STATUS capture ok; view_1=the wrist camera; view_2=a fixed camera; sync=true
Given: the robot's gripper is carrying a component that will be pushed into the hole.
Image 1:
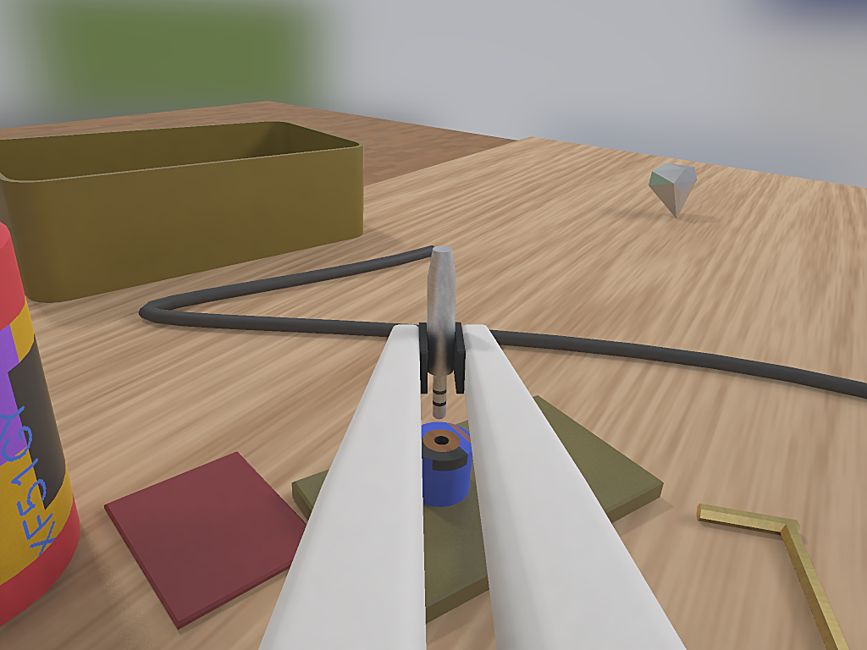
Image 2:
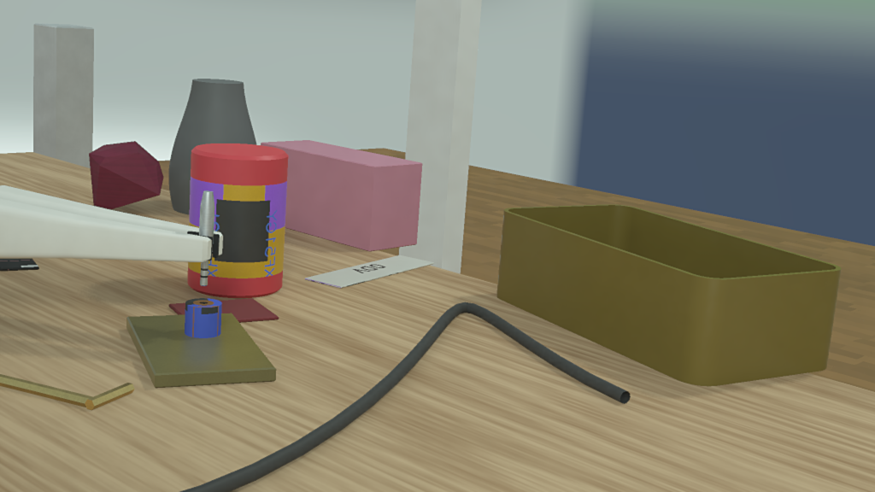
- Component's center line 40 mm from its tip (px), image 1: (442, 271)
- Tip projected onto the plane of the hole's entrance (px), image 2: (203, 302)
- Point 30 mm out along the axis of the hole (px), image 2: (205, 241)
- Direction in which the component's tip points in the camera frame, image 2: [-0.08, 0.98, 0.16]
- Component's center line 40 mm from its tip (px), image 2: (207, 203)
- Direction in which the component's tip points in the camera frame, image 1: [-0.01, 0.90, 0.44]
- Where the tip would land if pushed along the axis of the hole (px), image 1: (437, 442)

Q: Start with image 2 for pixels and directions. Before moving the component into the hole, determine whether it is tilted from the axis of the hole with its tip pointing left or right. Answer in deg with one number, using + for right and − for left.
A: -1
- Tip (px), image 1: (439, 416)
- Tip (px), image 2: (203, 285)
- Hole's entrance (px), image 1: (441, 440)

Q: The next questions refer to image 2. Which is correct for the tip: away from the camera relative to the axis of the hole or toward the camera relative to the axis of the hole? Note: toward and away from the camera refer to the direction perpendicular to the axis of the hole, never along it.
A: Away

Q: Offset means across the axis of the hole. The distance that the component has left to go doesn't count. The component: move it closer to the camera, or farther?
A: Closer

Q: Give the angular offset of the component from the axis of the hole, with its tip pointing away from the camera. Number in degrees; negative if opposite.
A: -2

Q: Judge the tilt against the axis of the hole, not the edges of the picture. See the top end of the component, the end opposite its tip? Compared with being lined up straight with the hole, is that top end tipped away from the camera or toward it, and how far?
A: Away from the camera, 2 degrees.
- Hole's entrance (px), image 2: (203, 302)
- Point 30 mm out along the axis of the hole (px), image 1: (449, 339)

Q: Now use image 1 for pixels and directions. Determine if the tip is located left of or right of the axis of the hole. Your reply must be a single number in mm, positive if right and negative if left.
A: -1.1
